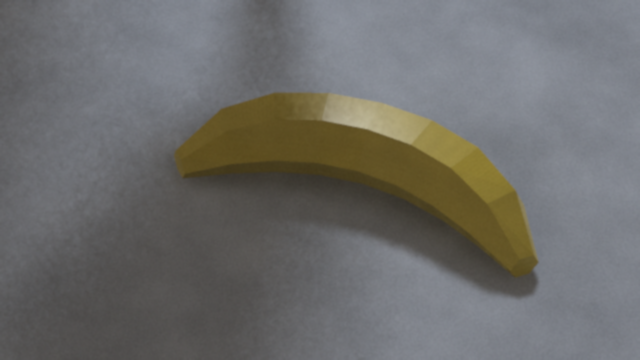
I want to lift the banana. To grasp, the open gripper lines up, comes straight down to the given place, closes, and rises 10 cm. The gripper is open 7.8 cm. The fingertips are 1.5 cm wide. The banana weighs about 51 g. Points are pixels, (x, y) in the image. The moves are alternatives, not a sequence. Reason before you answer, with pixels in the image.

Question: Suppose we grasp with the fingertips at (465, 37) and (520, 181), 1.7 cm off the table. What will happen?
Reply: Way in: a finger hits the banana at (498, 177).
Answer: A finger hits the banana on the way in.

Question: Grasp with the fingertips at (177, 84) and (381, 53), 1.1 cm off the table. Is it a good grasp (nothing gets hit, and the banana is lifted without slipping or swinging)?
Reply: Way in: clear.
Between the pads: nothing. They close 1.5 cm to the side of it.
Answer: No

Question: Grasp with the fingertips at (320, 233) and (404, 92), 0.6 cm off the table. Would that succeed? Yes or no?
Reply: Way in: clear.
The fingers overlap it by 1.9 cm from their tips.
Width at the pads: 3.0 cm
Once gripped, the pads press on it about 5° from head-on.
Weight: about 51 g
Center of mass: (366, 157), 0.6 cm horizontally from the middle of where it's gripped
The pads can hold that.
Answer: Yes

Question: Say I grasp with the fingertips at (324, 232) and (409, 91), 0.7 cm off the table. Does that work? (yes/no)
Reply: Way in: clear.
The fingers overlap it by 1.8 cm from their tips.
Width at the pads: 2.9 cm
Once gripped, the pads press on it about 5° from head-on.
Weight: about 51 g
Center of mass: (366, 157), 0.6 cm horizontally from the middle of where it's gripped
The pads can hold that.
Answer: yes

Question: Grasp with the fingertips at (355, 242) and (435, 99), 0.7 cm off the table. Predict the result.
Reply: Way in: clear.
The fingers overlap it by 1.8 cm from their tips.
Width at the pads: 2.9 cm
Once gripped, the pads press on it head-on.
Weight: about 51 g
Center of mass: (366, 157), 1.3 cm horizontally from the middle of where it's gripped
The pads can hold that.
Answer: It's held firmly, and lifts cleanly.
